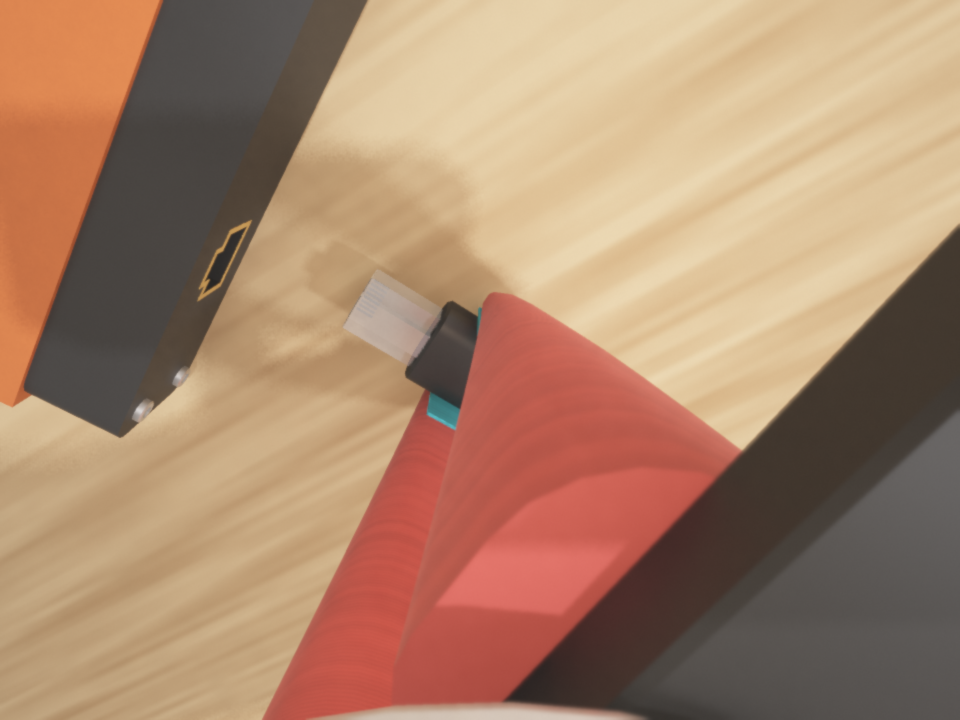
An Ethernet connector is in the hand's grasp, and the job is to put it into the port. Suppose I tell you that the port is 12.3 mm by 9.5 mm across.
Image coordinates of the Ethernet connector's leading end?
[359, 297]

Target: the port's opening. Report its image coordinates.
[224, 259]

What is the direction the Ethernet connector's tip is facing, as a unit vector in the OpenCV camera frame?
[-0.84, -0.51, -0.21]

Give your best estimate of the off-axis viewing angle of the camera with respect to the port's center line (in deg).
77

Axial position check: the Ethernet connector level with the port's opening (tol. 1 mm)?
no

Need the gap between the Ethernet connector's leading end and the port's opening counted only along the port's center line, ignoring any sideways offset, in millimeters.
22.8

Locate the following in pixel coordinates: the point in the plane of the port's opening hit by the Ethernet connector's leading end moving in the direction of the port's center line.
[250, 233]

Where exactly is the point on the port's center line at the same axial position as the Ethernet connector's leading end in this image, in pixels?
[341, 326]

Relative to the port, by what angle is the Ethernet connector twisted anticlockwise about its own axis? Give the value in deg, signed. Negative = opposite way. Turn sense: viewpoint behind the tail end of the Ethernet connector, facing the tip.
0

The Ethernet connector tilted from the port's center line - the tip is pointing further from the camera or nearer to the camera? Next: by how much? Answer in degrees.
0°

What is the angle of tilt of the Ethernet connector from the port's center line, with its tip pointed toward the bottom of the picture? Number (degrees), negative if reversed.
-1

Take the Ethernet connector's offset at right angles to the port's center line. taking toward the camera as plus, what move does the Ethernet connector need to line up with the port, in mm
+5.8 mm

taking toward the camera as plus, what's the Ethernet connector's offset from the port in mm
-5.8 mm
